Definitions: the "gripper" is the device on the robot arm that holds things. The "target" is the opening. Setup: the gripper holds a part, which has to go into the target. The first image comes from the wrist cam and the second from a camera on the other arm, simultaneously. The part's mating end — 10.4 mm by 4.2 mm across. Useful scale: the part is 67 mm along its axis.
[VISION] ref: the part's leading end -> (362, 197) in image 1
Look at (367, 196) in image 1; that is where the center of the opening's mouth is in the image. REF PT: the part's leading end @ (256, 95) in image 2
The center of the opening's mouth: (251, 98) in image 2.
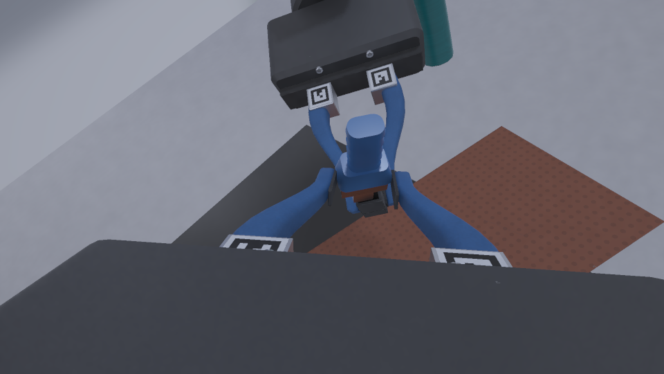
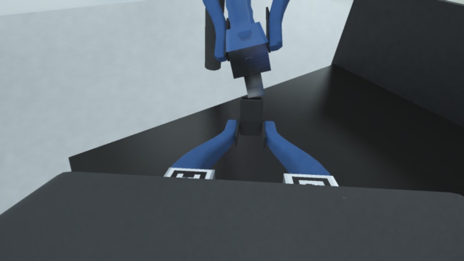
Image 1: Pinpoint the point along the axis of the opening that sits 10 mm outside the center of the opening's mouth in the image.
(363, 190)
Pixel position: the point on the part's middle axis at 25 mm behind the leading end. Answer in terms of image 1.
(363, 177)
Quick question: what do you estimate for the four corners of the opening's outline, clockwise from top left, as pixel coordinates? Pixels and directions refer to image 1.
(356, 194), (377, 189), (379, 198), (358, 203)
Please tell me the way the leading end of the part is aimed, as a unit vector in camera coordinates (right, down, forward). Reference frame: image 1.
[0.07, 0.40, 0.91]
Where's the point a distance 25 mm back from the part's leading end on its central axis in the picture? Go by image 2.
(248, 54)
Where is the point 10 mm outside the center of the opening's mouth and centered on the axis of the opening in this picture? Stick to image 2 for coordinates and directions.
(252, 82)
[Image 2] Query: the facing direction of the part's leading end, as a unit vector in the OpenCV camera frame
[0.22, 0.90, 0.36]
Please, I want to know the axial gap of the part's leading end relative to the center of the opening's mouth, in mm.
1.8
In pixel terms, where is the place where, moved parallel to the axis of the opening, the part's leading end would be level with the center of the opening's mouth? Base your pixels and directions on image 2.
(256, 98)
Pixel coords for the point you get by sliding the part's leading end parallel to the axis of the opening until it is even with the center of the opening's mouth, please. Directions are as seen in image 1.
(363, 198)
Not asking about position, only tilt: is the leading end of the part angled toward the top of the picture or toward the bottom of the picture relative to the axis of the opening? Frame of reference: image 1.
down
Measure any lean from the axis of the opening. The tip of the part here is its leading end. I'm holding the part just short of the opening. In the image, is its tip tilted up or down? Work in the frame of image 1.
Down
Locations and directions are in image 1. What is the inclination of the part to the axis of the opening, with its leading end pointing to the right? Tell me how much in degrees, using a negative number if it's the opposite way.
-13
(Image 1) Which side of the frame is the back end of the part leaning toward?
Right
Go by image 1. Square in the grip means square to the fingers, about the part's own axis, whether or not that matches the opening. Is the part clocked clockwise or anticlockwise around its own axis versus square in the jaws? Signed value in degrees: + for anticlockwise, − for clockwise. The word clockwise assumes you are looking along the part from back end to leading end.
15
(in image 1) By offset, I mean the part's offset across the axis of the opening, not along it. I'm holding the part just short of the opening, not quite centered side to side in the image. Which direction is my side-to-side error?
Leftward.
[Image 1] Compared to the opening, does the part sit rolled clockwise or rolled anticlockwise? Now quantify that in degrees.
4 degrees anticlockwise
